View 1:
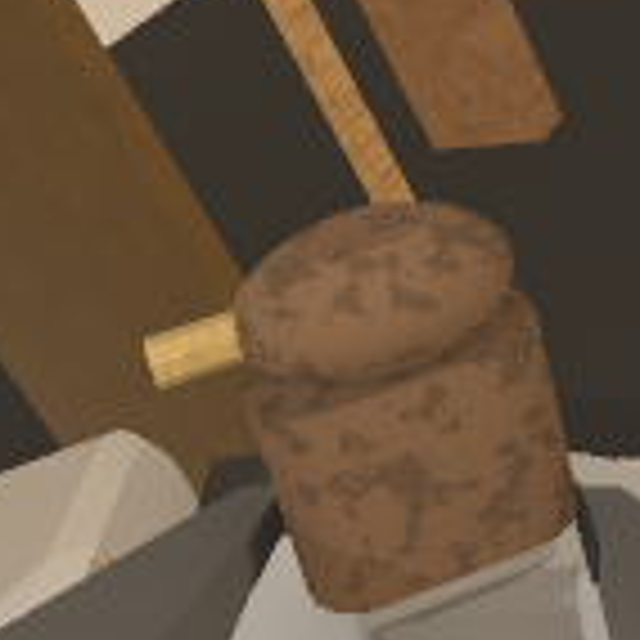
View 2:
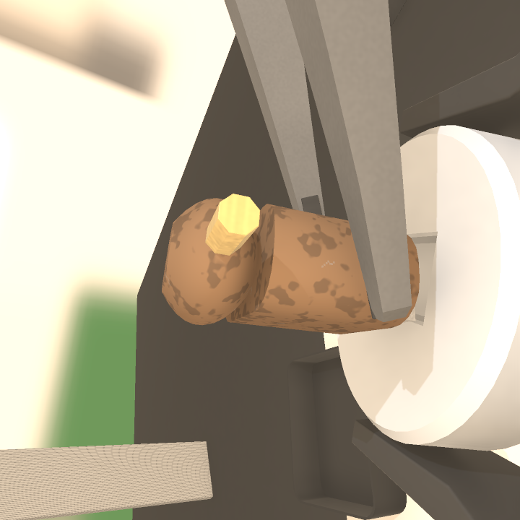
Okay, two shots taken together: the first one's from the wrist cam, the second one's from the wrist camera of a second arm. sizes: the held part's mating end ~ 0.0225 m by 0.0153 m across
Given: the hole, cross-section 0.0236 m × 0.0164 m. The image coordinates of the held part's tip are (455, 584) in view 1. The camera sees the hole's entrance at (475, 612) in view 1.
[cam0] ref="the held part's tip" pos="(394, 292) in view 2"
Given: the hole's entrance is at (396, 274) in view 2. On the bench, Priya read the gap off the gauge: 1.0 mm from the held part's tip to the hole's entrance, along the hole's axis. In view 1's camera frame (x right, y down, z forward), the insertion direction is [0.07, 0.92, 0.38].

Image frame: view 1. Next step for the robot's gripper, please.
Tilt the held part's rear end 8° right, pivoting on its tip. Roll it 18° clockwise, as seen from its rear end. Shift the held part 2.0 mm right and 4.0 mm to the near side. Then slide it straight in.
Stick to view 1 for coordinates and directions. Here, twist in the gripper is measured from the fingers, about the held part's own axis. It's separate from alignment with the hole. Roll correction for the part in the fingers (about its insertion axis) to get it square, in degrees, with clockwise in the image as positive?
18°
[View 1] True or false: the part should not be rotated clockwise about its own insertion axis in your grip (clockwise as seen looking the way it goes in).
False
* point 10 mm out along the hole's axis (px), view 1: (468, 541)
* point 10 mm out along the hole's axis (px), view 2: (353, 267)
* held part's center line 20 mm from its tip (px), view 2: (308, 279)
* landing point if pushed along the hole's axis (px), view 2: (399, 293)
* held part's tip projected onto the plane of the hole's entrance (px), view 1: (455, 591)
